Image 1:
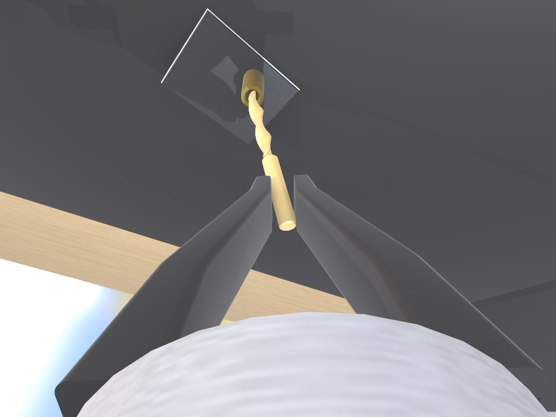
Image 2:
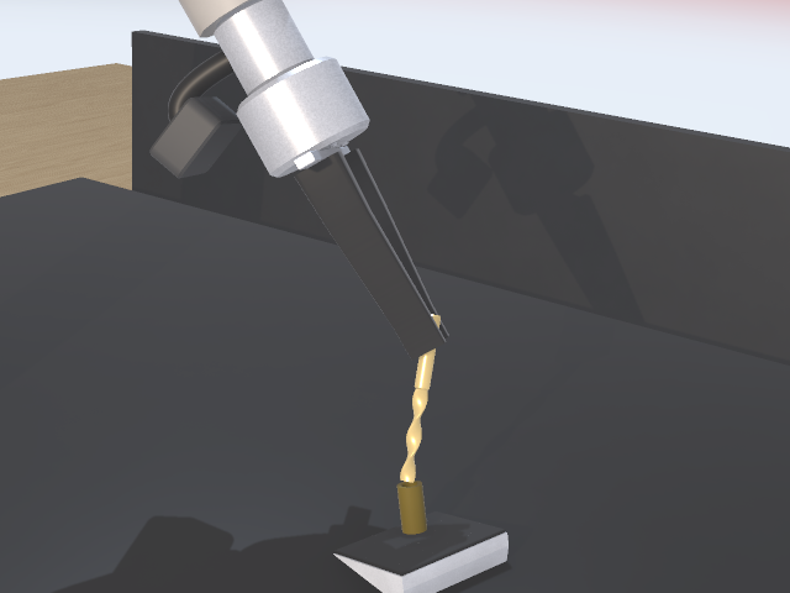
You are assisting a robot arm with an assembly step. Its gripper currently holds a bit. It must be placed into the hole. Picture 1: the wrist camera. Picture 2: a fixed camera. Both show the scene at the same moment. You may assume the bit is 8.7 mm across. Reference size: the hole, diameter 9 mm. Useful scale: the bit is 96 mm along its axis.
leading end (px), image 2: (406, 481)
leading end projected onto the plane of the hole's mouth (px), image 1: (252, 94)
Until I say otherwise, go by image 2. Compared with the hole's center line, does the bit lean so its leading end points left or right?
left
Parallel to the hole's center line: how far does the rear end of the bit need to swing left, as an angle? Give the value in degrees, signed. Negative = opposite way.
15.8
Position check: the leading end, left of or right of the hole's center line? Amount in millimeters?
left, 1.3 mm
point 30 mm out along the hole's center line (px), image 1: (250, 120)
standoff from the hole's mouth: 1.9 mm
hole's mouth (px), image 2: (409, 484)
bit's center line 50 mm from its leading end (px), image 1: (268, 155)
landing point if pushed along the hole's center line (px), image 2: (407, 484)
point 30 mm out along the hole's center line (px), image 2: (403, 433)
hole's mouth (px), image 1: (252, 96)
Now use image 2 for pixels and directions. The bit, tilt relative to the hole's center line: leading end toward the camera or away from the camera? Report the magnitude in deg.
toward, 9.4 degrees
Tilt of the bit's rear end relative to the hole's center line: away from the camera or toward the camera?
away
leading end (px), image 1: (252, 96)
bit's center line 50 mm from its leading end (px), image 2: (420, 394)
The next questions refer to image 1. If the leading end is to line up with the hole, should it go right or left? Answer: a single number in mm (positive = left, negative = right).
-0.3
